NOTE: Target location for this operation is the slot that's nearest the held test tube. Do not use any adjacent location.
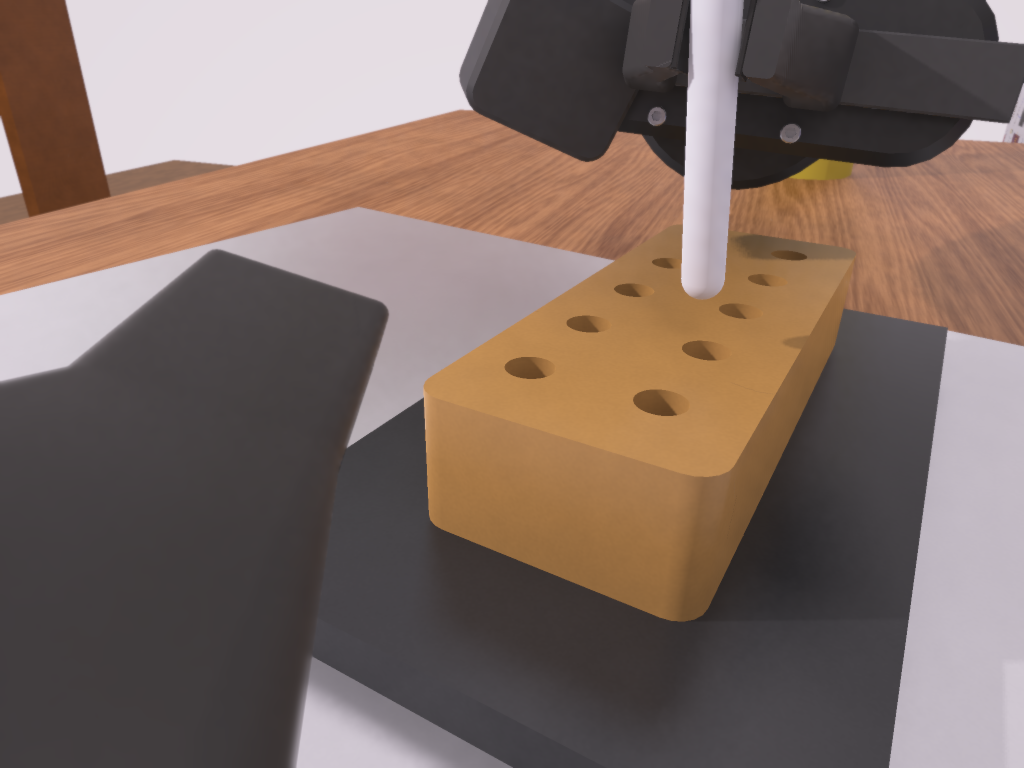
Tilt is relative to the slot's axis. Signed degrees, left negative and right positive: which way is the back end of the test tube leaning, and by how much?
-4.5°
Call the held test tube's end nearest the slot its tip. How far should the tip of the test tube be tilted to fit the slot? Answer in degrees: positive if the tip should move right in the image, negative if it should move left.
-4.5°
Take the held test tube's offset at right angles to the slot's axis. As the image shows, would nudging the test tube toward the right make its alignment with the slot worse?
No
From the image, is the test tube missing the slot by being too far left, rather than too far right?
Yes
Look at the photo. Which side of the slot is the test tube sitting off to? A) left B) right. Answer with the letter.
A
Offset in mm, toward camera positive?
-2.6 mm
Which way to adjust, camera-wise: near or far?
Near.
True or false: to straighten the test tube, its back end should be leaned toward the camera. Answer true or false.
false
